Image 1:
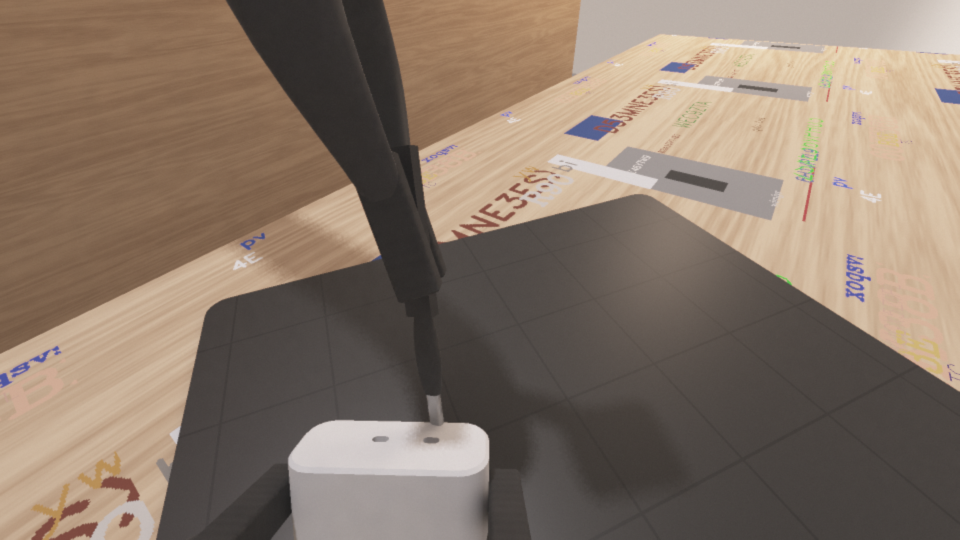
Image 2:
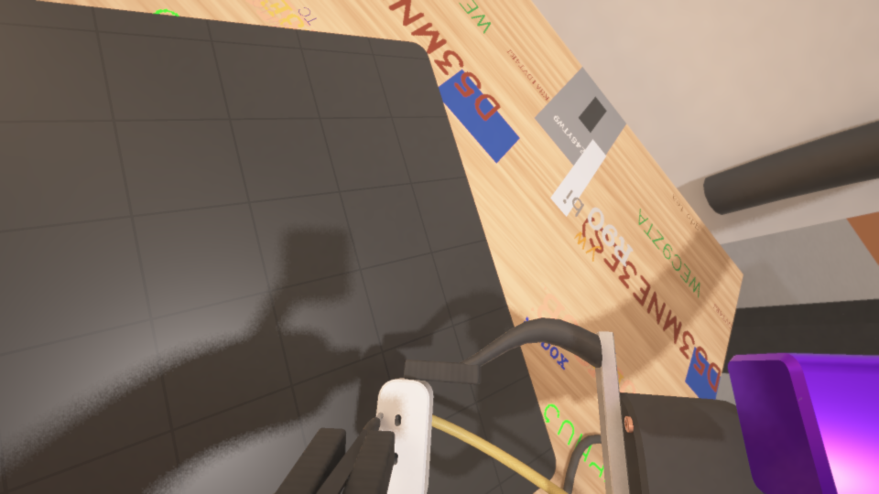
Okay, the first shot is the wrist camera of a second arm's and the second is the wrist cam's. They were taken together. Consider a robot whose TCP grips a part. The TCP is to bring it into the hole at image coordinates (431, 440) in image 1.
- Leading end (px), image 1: [437, 423]
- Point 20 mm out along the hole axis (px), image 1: [430, 369]
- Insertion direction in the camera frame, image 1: [-0.01, 0.99, 0.16]
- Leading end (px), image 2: [379, 417]
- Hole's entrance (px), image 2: [397, 420]
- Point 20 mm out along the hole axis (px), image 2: [388, 428]
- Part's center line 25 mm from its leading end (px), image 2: [367, 436]
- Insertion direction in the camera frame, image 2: [0.07, 0.33, 0.94]
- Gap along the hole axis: 0.3 mm
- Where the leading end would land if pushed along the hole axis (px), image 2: [379, 417]
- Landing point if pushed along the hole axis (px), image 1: [437, 423]

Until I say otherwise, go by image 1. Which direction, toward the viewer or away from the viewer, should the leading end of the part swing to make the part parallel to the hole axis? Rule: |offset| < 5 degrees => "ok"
ok

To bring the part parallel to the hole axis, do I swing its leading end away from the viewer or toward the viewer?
Toward

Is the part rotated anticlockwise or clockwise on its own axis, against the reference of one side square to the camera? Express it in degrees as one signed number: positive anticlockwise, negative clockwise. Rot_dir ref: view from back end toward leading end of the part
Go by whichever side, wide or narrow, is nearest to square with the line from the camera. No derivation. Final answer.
-35.9

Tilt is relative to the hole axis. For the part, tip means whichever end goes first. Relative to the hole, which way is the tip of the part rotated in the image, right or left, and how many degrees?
Right, 6.4 degrees

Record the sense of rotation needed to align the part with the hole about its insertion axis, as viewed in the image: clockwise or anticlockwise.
anticlockwise

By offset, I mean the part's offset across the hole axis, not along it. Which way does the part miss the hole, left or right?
right

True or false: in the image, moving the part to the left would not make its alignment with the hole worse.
True

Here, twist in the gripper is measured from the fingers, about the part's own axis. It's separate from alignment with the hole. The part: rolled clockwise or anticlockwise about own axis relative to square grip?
Clockwise

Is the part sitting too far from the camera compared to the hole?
Yes

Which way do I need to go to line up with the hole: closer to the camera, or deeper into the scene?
Closer to the camera.
